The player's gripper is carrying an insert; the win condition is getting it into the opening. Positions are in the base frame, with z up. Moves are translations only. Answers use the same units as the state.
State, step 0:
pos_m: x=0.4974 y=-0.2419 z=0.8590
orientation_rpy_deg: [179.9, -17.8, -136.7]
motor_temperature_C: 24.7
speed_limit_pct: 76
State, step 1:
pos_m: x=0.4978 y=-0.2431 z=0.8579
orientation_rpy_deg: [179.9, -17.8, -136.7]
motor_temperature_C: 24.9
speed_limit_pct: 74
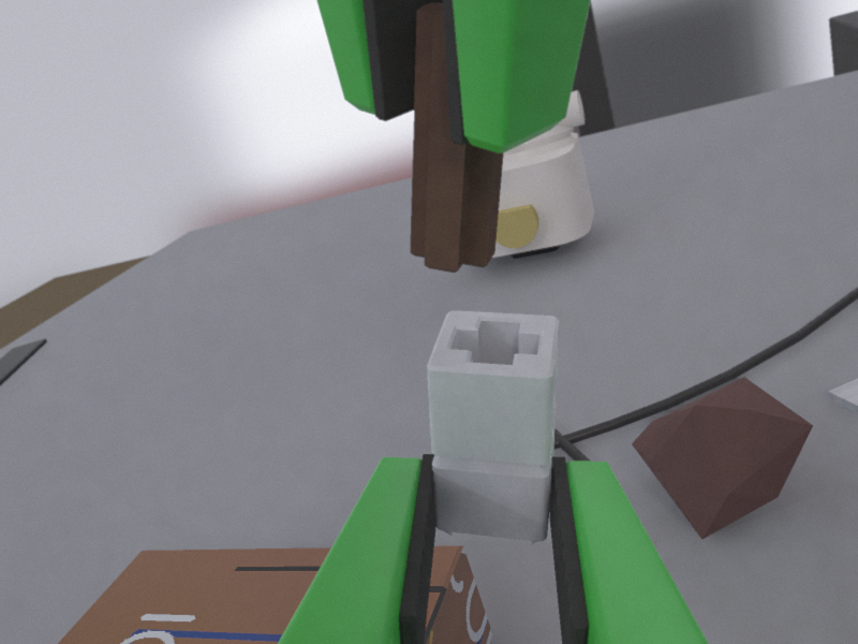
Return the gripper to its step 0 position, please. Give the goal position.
x=0.4974 y=-0.2419 z=0.8590
